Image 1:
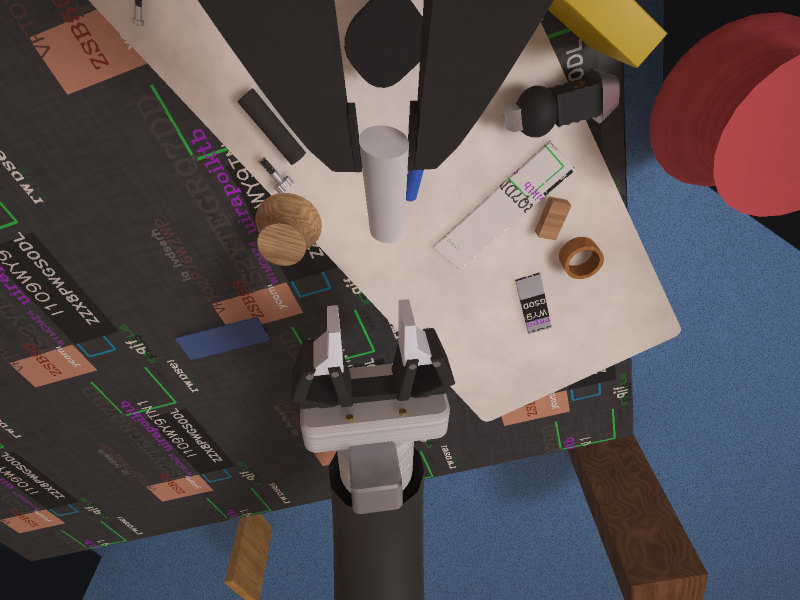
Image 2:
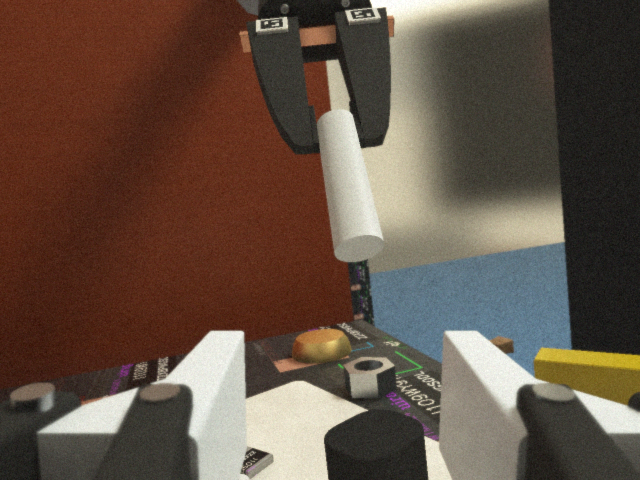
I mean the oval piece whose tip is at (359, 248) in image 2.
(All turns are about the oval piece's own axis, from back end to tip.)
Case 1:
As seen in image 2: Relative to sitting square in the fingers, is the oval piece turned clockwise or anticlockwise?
Anticlockwise

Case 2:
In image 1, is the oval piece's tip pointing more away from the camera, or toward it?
Away

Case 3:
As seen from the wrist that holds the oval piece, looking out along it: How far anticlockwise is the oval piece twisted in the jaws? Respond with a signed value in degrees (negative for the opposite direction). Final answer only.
-14

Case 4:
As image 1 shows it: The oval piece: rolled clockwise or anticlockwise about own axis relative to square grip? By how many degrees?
14° clockwise
